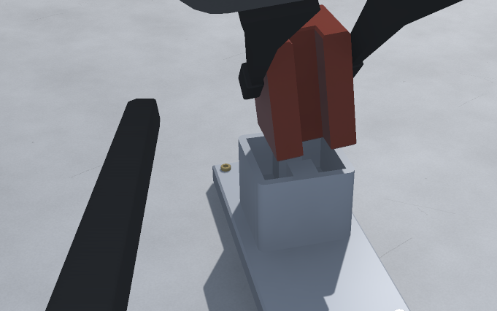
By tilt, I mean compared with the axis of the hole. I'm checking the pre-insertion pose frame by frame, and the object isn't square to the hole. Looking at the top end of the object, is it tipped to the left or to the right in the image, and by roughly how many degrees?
To the left, about 6°
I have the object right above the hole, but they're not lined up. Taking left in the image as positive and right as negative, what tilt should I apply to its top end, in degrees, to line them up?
-6°
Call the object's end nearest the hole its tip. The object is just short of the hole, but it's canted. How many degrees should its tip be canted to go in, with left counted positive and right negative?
+6°
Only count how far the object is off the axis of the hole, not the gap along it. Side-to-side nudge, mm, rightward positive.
-4.4 mm
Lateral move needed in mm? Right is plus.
-4.4 mm
